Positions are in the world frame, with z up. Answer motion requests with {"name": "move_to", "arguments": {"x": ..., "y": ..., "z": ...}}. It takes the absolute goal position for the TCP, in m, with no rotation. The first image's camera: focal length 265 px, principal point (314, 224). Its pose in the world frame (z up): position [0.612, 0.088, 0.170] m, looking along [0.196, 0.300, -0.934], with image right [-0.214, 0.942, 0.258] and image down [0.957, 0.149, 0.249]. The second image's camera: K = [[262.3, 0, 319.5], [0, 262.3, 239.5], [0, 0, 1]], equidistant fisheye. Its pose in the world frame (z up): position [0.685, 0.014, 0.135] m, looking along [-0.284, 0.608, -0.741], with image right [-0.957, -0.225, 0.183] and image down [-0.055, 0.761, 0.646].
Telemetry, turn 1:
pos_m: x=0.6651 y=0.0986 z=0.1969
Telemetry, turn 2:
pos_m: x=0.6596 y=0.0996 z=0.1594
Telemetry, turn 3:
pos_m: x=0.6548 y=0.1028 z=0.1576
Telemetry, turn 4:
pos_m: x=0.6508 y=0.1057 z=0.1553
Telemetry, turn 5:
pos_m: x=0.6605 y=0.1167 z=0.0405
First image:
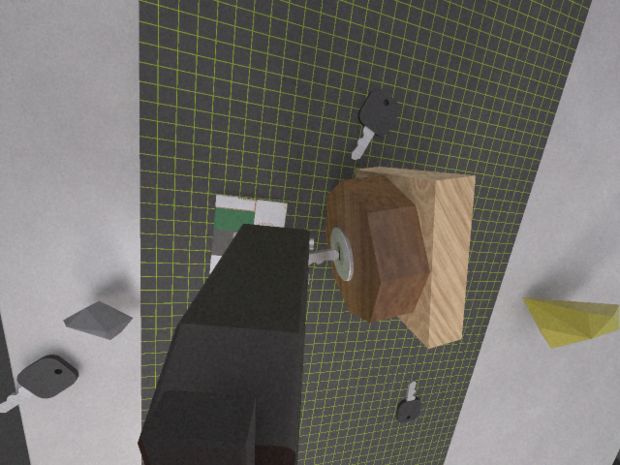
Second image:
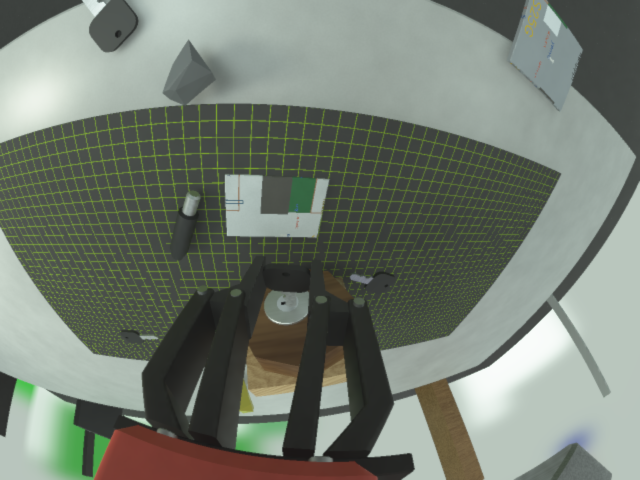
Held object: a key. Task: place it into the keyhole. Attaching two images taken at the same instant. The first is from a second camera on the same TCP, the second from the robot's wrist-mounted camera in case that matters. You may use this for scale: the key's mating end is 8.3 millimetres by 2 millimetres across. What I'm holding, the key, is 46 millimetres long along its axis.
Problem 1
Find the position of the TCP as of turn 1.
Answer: x=0.6651 y=0.0986 z=0.1969
